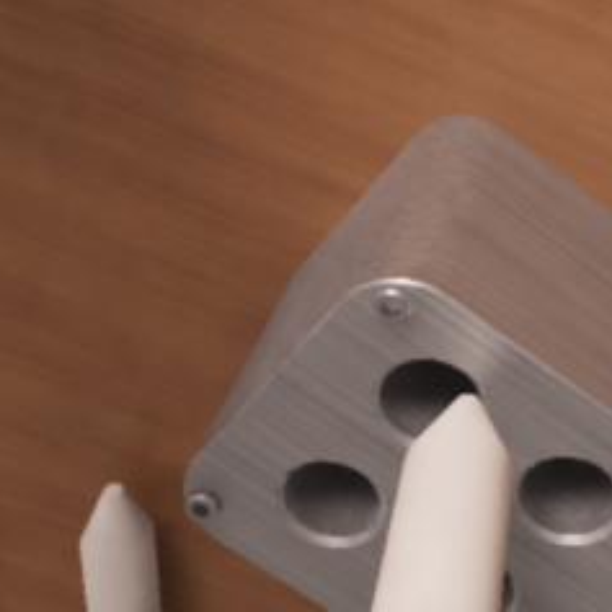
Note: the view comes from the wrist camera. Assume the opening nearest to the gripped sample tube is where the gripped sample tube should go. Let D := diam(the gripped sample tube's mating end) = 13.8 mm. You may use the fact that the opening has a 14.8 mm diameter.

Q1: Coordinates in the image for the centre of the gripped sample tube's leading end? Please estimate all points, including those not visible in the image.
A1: (468, 404)

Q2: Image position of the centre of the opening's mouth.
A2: (429, 406)

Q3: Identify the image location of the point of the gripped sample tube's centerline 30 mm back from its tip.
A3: (440, 584)

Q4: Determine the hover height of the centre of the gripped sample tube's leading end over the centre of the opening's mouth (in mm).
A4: 2 mm

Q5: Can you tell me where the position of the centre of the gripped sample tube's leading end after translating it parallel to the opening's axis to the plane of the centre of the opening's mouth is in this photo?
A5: (470, 396)

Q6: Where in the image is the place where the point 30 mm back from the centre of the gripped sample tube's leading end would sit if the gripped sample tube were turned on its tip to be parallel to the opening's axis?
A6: (420, 593)

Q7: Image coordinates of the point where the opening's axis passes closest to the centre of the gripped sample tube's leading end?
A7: (426, 415)

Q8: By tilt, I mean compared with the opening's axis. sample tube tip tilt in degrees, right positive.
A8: -4

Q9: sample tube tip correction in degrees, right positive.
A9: 4

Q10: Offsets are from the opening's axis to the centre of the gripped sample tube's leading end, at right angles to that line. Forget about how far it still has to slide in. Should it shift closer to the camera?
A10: No

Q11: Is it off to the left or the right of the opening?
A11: right

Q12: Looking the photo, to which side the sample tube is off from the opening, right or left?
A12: Right

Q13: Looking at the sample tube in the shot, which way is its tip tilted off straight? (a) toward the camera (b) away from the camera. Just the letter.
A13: b
